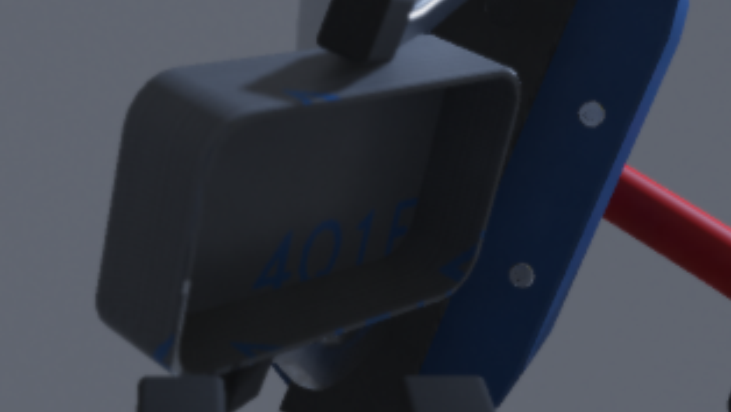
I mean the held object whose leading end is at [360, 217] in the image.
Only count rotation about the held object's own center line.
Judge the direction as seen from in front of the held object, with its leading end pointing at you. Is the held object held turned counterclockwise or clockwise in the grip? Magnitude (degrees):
Counterclockwise, 14.4 degrees
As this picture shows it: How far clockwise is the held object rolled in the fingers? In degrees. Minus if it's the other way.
-14.4
